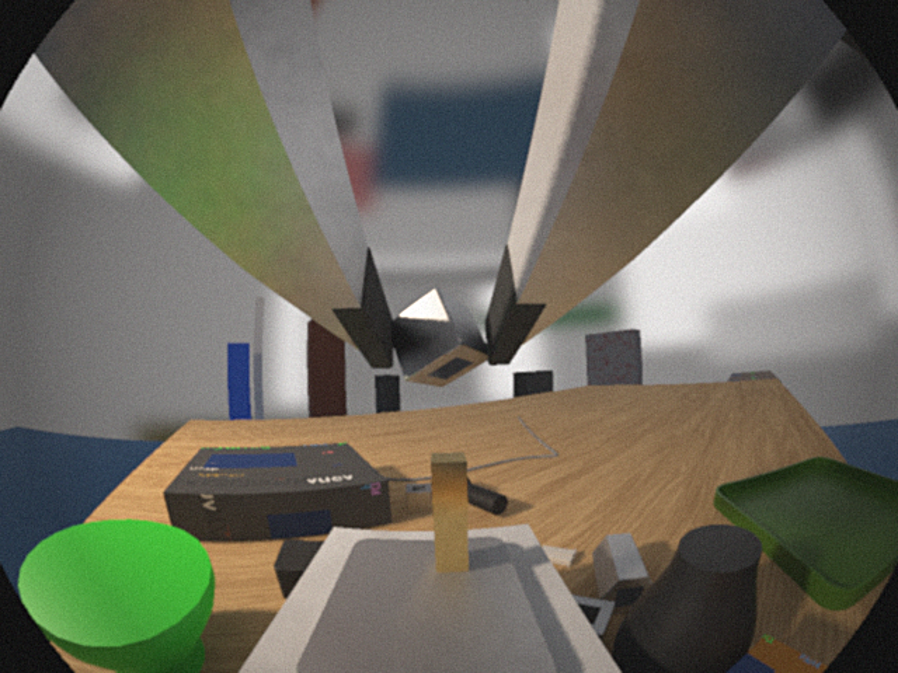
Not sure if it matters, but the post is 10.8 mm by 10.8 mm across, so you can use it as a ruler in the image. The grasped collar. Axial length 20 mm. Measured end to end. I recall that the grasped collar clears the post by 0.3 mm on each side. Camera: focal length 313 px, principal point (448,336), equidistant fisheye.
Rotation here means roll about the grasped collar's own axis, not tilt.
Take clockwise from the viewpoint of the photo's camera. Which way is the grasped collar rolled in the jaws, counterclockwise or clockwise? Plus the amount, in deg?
33.6° counterclockwise
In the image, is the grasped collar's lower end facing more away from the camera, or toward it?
toward
